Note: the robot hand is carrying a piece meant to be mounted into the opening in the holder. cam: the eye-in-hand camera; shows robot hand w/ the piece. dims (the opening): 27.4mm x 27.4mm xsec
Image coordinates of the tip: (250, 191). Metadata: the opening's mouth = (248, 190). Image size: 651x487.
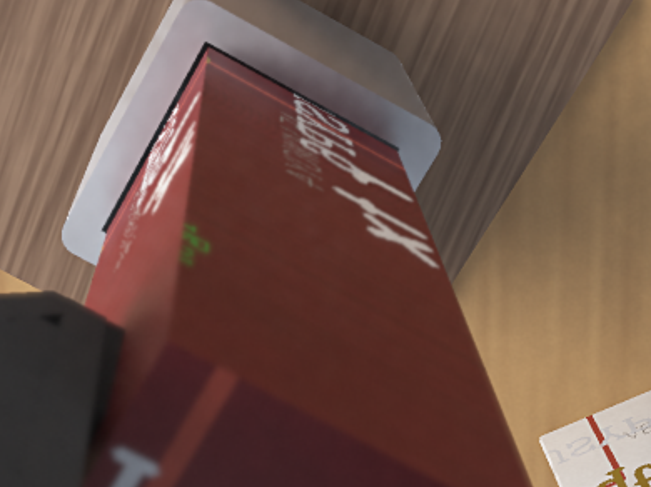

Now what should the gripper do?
It's lined up and straight, so slide it straight in.
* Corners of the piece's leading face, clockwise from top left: (208, 46), (397, 151), (290, 327), (107, 231)
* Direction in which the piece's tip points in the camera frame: [0.02, -0.32, 0.95]
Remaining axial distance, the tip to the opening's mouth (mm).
Unclear from nearly end-on: probably 0 to 6 mm. A side view would help.
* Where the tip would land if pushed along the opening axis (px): (250, 191)
